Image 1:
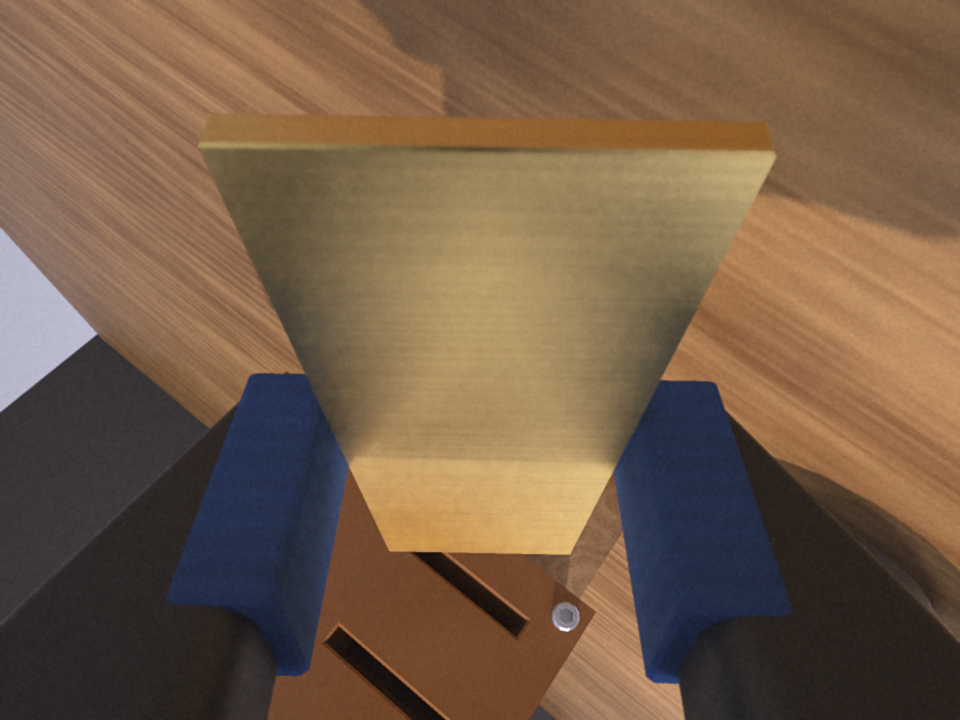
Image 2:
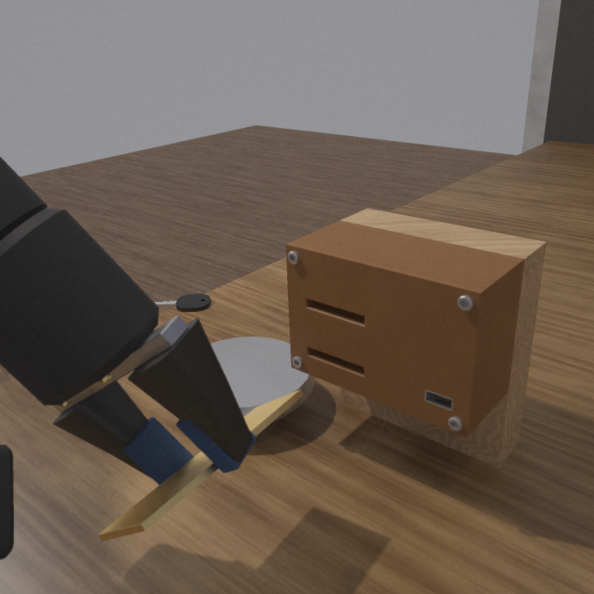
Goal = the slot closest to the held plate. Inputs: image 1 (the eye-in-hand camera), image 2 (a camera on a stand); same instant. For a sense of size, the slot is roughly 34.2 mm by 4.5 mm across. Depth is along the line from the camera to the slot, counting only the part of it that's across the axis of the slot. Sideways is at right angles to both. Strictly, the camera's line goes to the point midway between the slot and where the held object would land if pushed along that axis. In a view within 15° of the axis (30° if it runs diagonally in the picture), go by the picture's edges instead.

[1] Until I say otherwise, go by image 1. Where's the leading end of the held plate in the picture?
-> (479, 545)

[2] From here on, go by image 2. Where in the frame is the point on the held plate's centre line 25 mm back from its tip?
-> (244, 429)

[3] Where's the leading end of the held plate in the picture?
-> (279, 401)

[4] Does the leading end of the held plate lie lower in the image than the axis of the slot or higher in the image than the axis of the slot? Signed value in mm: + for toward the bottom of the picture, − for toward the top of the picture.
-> 0.4

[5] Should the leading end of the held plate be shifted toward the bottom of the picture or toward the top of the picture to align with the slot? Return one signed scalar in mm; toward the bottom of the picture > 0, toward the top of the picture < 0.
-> -0.4

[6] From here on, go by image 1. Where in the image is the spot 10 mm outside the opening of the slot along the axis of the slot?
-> (466, 575)

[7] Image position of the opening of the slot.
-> (464, 582)

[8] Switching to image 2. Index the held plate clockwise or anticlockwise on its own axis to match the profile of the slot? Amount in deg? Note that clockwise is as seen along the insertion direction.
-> 36 degrees clockwise

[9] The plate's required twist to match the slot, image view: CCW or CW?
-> CW

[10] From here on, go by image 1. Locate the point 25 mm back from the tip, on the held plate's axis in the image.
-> (480, 502)

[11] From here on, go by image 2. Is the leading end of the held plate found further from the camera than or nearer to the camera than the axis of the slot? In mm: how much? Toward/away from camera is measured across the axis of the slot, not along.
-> 0.5 mm further

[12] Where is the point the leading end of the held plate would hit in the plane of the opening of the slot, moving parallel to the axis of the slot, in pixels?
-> (334, 362)

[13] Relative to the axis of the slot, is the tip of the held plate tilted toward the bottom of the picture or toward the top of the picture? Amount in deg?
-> 4 degrees up

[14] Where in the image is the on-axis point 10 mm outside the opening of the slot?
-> (322, 369)

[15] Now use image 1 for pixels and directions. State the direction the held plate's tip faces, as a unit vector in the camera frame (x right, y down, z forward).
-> [0.00, 0.50, 0.87]

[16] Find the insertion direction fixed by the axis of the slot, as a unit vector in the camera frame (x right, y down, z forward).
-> [-0.08, 0.45, 0.89]

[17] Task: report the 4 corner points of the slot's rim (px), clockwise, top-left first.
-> (415, 530), (527, 620), (516, 637), (403, 544)

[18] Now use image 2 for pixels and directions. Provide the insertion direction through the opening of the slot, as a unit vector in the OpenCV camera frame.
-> [0.64, -0.34, 0.69]

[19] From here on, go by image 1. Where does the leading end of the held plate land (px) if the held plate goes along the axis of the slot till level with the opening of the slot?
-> (466, 579)

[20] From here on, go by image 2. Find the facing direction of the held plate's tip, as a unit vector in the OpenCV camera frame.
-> [0.56, -0.36, 0.74]

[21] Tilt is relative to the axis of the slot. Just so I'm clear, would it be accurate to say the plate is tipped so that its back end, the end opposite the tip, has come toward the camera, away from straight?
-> Yes

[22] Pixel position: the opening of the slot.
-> (334, 361)
